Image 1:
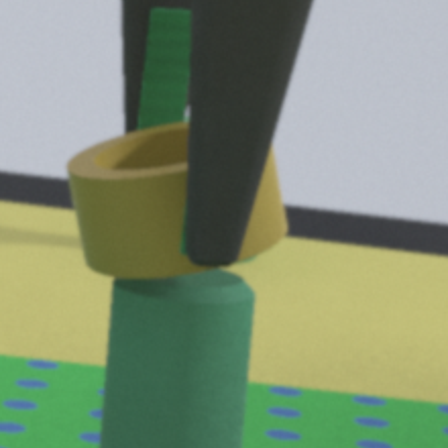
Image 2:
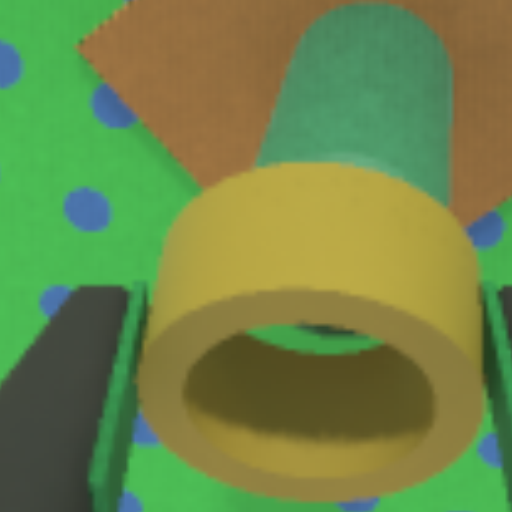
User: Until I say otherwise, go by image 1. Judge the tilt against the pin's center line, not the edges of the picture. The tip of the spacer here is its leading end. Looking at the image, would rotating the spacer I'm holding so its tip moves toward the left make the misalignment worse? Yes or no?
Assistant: No
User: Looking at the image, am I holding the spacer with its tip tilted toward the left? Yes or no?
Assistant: No
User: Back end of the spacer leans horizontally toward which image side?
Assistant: Left
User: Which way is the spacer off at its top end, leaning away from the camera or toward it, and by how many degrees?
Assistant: Toward the camera, 6.6°
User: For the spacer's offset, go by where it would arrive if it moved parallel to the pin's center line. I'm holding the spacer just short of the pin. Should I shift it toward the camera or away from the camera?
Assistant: I should shift it toward the camera.
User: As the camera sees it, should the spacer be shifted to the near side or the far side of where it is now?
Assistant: the near side
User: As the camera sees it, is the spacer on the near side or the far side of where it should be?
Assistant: the far side
